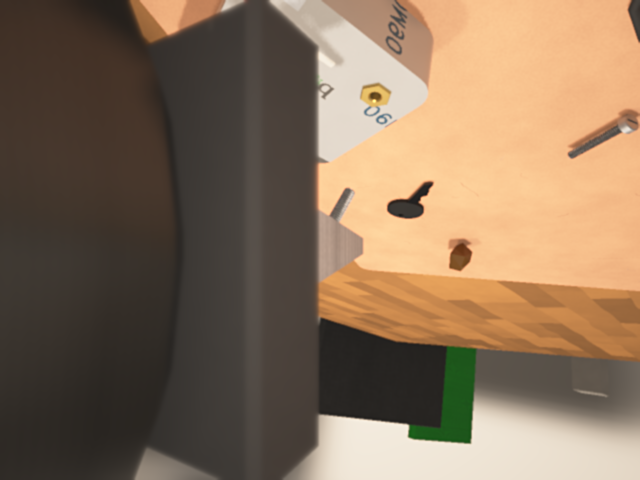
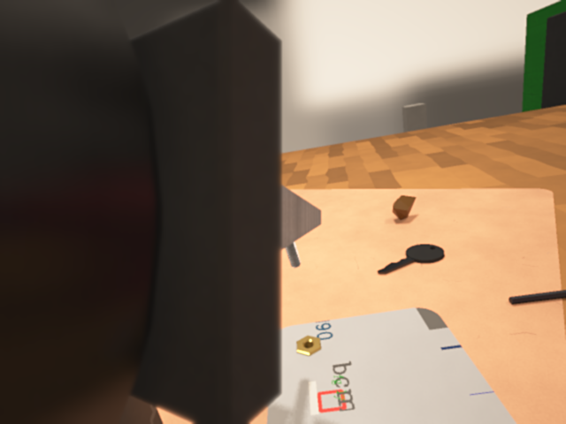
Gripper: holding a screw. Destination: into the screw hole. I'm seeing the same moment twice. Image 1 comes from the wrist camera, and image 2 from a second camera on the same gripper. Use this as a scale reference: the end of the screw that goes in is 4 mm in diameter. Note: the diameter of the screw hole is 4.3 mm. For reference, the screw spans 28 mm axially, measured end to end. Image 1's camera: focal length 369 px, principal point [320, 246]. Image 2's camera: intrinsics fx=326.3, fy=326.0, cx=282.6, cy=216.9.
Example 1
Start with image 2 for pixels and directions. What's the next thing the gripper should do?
Swing the screw's back end 5 degrees to the right and 19 degrees further from the camera, pivoting on its tip. Move the screw 1.3 mm to the left and 2.4 mm further from the camera. Then slide it straight in.
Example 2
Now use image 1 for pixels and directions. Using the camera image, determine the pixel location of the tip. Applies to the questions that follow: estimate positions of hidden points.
[349, 191]
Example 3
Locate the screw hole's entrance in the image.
[375, 97]
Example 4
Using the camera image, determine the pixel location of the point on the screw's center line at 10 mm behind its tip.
[337, 213]
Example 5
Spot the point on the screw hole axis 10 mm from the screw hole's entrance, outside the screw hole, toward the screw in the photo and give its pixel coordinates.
[371, 119]
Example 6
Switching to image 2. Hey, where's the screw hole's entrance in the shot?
[308, 343]
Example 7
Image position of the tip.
[295, 264]
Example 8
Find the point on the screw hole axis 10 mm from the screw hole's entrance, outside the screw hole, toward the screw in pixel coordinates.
[304, 324]
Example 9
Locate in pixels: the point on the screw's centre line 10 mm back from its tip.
[289, 246]
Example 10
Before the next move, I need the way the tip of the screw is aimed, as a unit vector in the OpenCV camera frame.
[0.24, 0.75, 0.62]
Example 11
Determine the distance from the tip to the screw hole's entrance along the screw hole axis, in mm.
39.3
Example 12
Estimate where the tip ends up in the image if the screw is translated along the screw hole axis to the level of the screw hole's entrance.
[312, 347]
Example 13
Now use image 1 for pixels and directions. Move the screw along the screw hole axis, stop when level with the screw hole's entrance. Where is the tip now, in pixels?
[367, 95]
